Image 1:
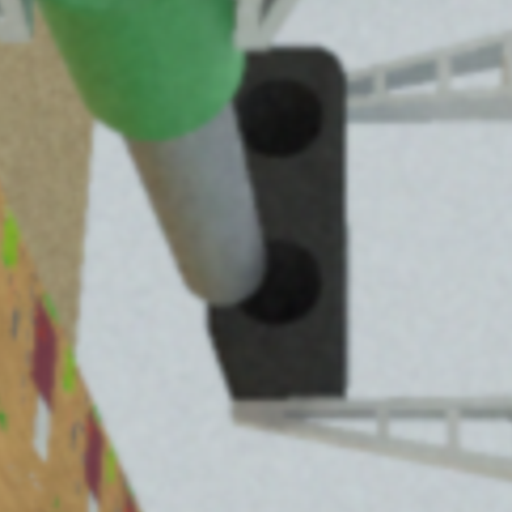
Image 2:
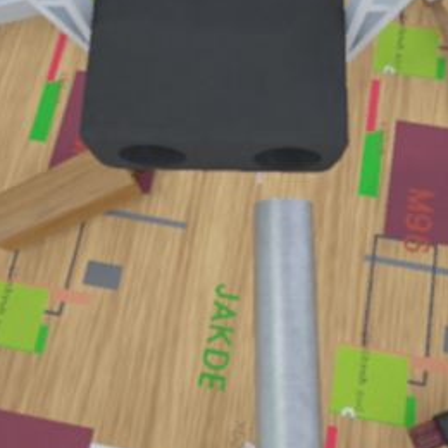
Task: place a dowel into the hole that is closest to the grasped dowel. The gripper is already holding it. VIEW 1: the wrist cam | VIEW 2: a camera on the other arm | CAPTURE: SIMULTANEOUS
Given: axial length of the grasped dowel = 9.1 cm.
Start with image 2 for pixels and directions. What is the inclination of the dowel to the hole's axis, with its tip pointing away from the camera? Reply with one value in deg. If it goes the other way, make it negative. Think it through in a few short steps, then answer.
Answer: If it were straight, the dowel would be seen about 76° from end-on
It's seen about 77° from end-on
Its rear end leans 77 - 76 = 1° away from the camera, so its tip points towards the camera
So: -1

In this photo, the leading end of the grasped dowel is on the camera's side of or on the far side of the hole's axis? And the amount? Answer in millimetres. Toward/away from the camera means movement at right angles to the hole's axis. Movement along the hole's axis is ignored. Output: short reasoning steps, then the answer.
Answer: Image 2: tip at [282, 205], hole at [287, 159]
Image 1: tip at [221, 262], hole at [277, 282]
Let g be the gap along the axis, d the offset away from image 2's camera, and s the offset to the right in image 2
s ≈ -1.0 mm
In image 2 it looks 9.8 mm out along the axis: 0.95 g + 0.32 d = 9.8
In image 1 it looks -7.6 mm across the axis (right is positive): -1.0 d - 0.09 s = -7.6
Solving: g = 7.7 mm, d = 7.7 mm
So: 7.7 mm to the far side

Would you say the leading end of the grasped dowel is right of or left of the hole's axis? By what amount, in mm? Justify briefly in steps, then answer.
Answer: Tip at [282, 205], hole at [287, 159]
Gap along the axis ≈ 7.8 mm
Pushed straight in, it lands at [282, 170]
Its miss has a component of 4.8 px left
Scale that way ≈ 4.76 px/mm
Offset = 4.8 / 4.76 = 1.0 mm
So: 1.0 mm left

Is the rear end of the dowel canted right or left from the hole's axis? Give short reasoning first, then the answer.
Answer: Tip at [282, 205]
30 mm back along its center line: [286, 351]
If it were straight, that would be at [282, 351]
The difference has a component of 4.3 px right
At about 5.05 px/mm, that's 4.3 / 5.05 = 0.9 mm
Its rear end leans asin(0.9 / 30) = 2° that way, so its tip points left
So: right

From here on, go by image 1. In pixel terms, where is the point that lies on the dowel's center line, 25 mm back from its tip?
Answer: [202, 202]

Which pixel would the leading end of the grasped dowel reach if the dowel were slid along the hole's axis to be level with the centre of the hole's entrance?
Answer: [226, 280]

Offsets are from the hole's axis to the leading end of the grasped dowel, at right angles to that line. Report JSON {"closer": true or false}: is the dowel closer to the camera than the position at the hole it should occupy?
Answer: {"closer": false}

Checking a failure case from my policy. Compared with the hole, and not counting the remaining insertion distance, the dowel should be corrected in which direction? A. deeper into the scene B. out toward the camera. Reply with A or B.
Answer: B
